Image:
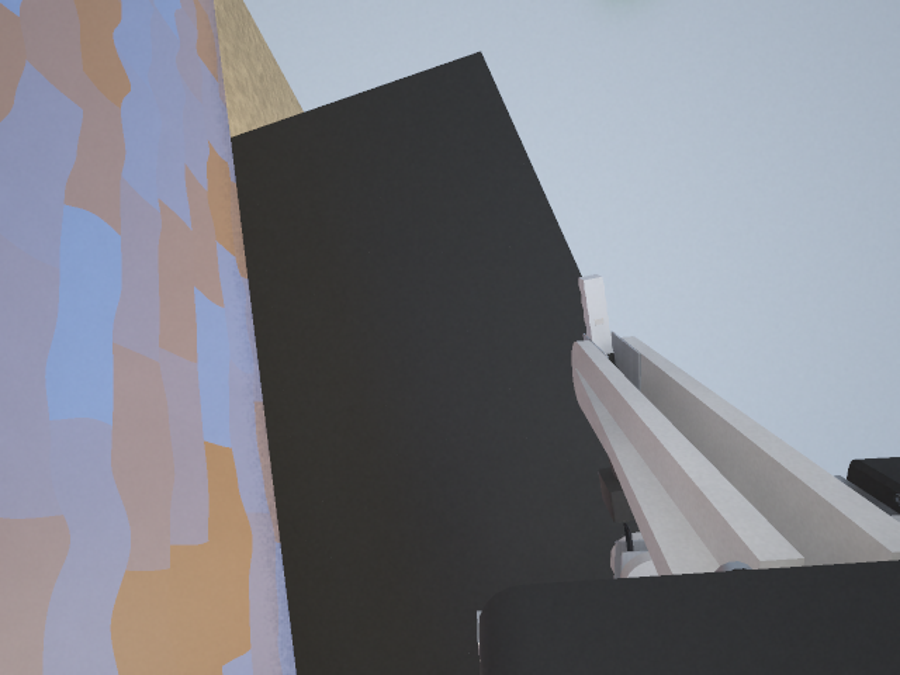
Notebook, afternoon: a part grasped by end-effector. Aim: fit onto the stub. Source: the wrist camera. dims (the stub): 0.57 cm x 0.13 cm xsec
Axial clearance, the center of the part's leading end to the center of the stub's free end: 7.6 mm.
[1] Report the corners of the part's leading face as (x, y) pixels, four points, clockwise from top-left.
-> (602, 498), (632, 493), (647, 518), (614, 523)

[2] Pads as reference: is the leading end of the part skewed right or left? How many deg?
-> Right, 6°

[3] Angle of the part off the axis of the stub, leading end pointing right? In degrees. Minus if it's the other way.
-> 1

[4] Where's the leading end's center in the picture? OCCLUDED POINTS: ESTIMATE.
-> (623, 507)

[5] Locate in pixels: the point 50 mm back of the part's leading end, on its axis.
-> (606, 389)

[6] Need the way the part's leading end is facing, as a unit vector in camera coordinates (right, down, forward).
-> [0.21, 0.95, 0.23]

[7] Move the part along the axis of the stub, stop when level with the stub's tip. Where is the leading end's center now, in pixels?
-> (625, 524)

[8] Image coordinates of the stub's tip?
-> (627, 526)

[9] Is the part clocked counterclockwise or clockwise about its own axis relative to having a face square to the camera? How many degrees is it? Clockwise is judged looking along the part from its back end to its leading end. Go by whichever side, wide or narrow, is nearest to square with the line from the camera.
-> Counterclockwise, 13°

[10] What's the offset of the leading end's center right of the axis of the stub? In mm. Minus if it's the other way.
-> 0

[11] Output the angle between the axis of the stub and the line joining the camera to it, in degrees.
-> 53°

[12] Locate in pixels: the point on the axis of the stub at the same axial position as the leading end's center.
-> (625, 510)
